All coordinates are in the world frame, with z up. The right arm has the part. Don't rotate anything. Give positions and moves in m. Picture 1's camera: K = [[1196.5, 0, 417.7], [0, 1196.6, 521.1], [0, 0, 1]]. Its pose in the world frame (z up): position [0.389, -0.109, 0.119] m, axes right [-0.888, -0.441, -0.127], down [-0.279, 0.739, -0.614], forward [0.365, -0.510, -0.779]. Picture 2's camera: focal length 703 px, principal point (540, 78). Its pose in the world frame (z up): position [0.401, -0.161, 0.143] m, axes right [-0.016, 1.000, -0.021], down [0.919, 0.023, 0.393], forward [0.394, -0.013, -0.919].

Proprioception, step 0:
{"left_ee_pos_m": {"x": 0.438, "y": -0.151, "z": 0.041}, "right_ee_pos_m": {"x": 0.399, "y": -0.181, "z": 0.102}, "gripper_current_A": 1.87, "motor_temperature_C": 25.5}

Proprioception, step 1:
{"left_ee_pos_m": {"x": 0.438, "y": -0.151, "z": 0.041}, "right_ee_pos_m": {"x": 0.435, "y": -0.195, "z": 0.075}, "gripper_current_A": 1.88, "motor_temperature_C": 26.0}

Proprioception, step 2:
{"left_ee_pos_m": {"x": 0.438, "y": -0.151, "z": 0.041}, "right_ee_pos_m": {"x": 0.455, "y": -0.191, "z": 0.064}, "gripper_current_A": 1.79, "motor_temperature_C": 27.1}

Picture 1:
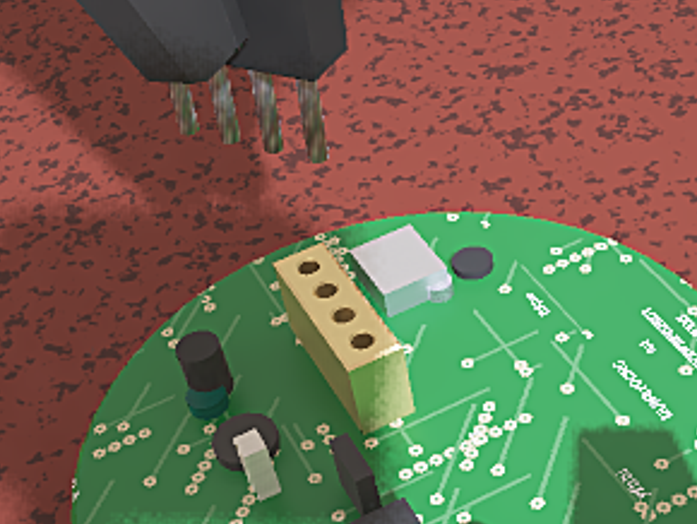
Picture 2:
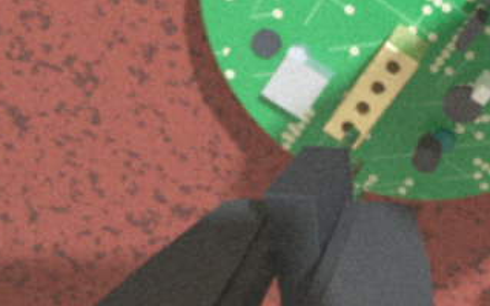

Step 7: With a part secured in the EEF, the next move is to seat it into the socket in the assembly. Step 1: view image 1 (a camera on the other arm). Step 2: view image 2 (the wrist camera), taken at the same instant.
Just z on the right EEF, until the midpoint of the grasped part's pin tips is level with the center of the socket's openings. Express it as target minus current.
{"x": 0.000, "y": 0.000, "z": -0.023}

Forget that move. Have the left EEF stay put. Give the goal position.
{"x": 0.438, "y": -0.151, "z": 0.041}
